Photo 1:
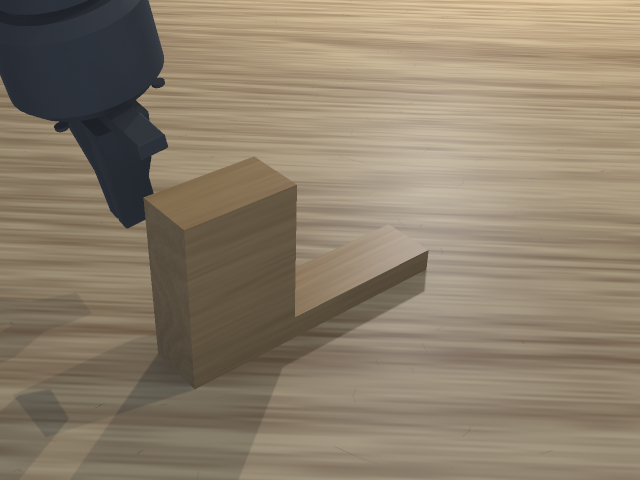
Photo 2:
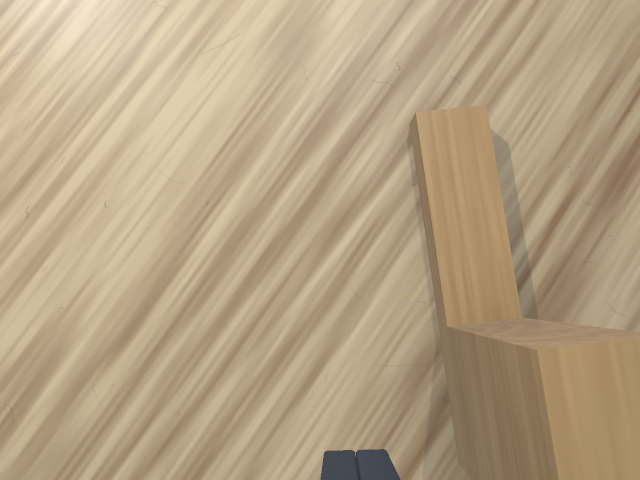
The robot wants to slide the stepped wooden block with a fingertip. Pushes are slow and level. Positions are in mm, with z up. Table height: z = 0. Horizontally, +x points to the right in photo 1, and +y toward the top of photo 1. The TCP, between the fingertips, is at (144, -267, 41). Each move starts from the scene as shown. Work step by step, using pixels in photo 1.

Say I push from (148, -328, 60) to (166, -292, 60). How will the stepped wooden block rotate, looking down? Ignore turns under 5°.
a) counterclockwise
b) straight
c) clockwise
Center of mass: (249, 273)
Path: (113, 262) to (180, 206)
Looking along the push, its line passes 23 mm left of the center of mass.
Pushing on the left turns it clockwise.
Answer: c

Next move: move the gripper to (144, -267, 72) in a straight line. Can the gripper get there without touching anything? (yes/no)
Path of the gripper's tip: (134, 211) to (127, 143)
Height above the table: 41 mm to 72 mm
Nothing is in the way.
Answer: yes

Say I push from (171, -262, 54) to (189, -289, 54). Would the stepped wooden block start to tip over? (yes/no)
Center of mass: (249, 273)
Path: (203, 178) to (242, 215)
The push is 54 mm up, and the edge of the base is 13 mm past the center of mass.
Tipping takes table friction over about 0.2, and most tables have more.
Answer: yes

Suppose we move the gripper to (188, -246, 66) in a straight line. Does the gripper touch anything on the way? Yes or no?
Path of the gripper's tip: (134, 211) to (247, 134)
Height above the table: 41 mm to 66 mm
Nothing is in the way.
Answer: No

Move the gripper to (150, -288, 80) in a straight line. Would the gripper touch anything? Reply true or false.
Path of the gripper's tip: (134, 211) to (133, 152)
Height above the table: 41 mm to 80 mm
Nothing is in the way.
Answer: false

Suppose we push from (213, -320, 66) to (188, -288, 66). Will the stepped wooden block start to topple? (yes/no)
Center of mass: (249, 273)
Path: (307, 237) to (239, 187)
The push is 66 mm up, and the edge of the base is 13 mm past the center of mass.
Tipping takes table friction over about 0.2, and most tables have more.
Answer: yes
